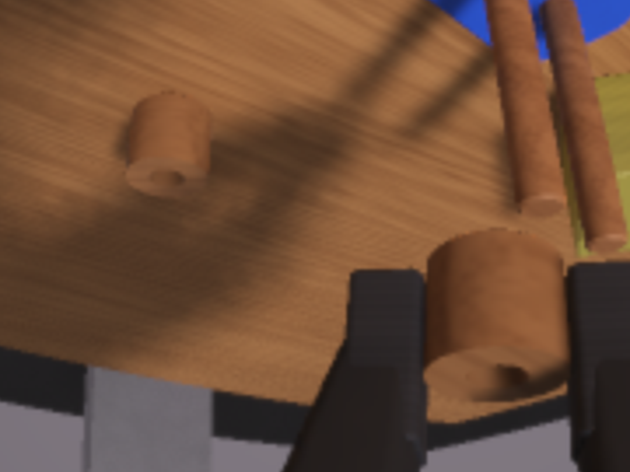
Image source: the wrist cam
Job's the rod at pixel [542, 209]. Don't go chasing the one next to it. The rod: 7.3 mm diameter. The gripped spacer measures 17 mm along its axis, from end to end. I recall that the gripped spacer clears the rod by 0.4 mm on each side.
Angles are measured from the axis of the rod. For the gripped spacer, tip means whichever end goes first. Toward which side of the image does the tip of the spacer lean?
Right

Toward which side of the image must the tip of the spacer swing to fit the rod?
Left

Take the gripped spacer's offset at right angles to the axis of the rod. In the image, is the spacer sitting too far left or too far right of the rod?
Left

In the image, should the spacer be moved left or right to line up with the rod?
Right

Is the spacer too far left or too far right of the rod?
left

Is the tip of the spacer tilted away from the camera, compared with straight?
Yes
